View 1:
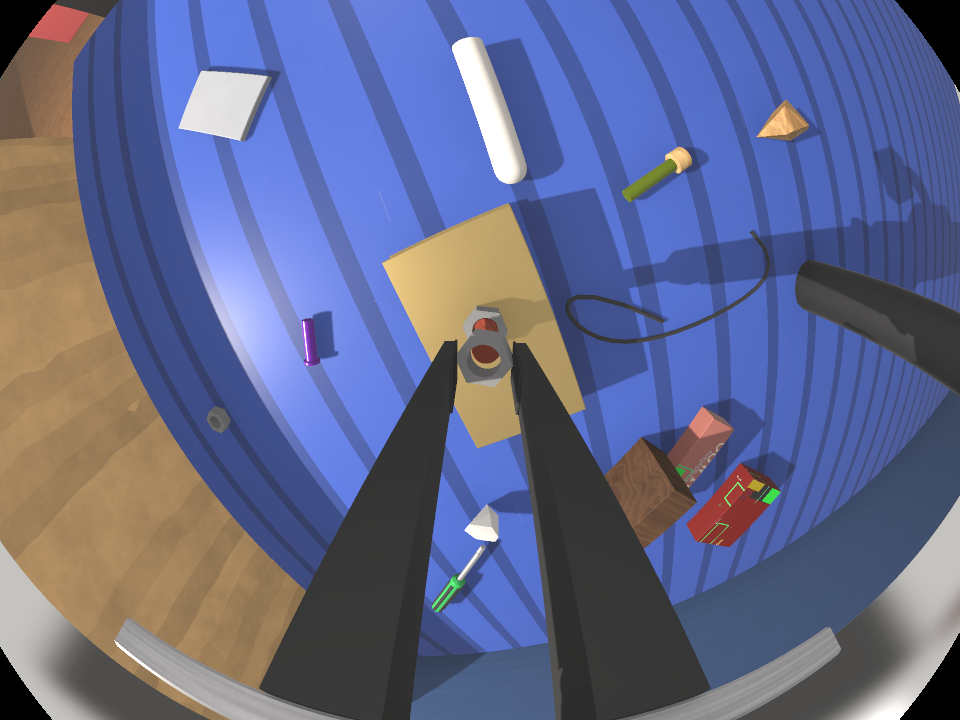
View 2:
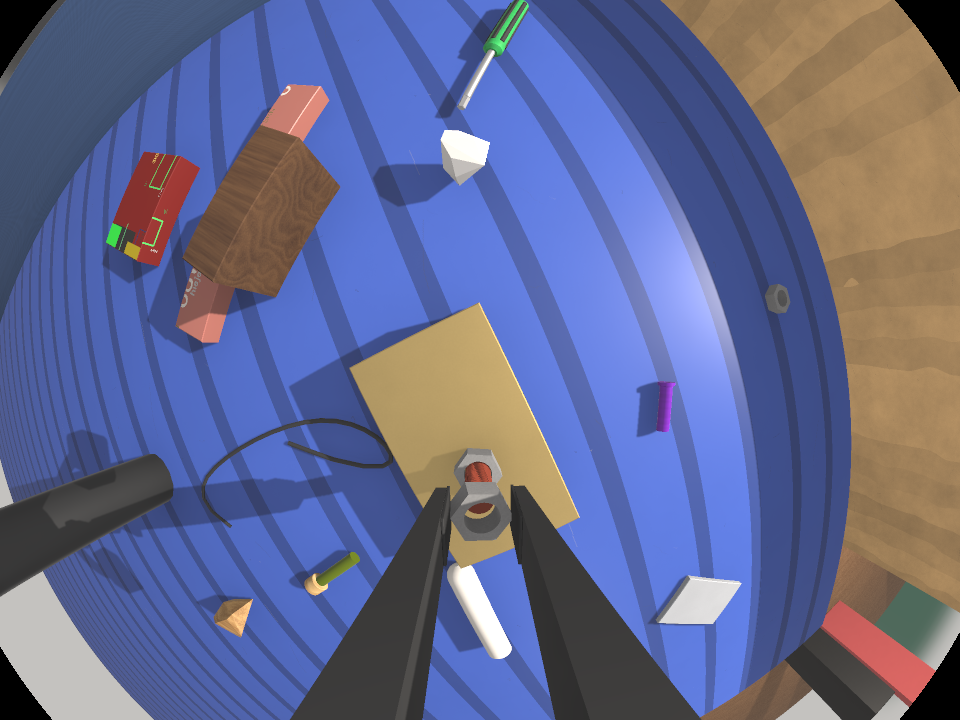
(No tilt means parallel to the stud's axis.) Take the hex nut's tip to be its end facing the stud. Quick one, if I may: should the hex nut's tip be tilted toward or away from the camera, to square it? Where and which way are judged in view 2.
Away
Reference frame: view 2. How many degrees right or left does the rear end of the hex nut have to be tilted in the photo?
8.0° left.
